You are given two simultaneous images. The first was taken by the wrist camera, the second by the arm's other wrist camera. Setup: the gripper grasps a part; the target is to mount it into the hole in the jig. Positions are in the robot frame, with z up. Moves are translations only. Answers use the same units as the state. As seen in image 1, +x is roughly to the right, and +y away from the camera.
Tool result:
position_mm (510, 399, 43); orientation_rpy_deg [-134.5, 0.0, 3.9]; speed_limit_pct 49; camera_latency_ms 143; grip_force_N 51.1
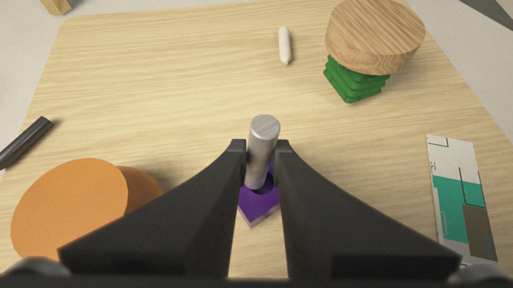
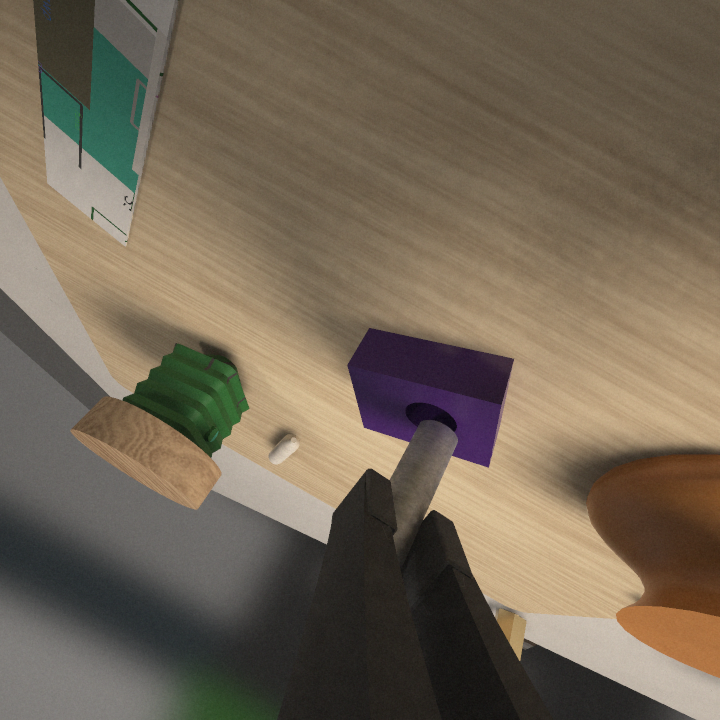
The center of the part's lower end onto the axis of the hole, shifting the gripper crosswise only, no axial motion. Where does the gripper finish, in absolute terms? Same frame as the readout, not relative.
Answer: (514, 399, 43)
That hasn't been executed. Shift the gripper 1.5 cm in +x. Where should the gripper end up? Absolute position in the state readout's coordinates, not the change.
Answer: (525, 399, 43)
